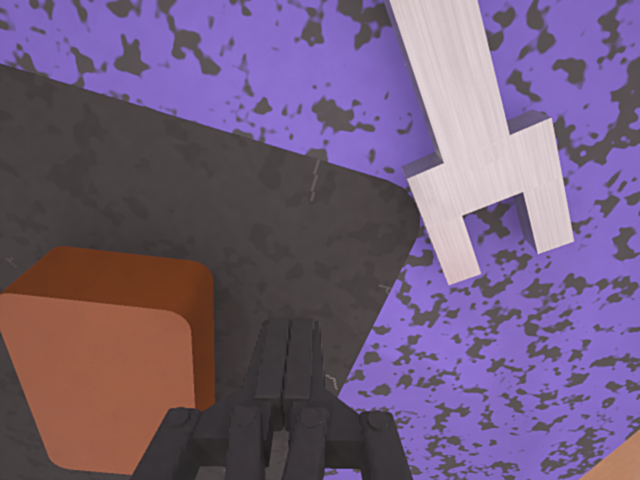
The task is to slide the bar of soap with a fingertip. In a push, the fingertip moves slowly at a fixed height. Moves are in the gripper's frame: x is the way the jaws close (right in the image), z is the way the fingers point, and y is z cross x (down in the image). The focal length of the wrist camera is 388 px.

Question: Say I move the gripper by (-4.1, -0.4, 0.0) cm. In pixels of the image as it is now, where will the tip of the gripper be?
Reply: (158, 322)

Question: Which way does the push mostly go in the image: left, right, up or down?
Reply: left

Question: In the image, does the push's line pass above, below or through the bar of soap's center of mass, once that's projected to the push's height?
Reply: Above it

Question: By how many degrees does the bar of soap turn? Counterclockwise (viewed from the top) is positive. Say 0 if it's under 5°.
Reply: 22
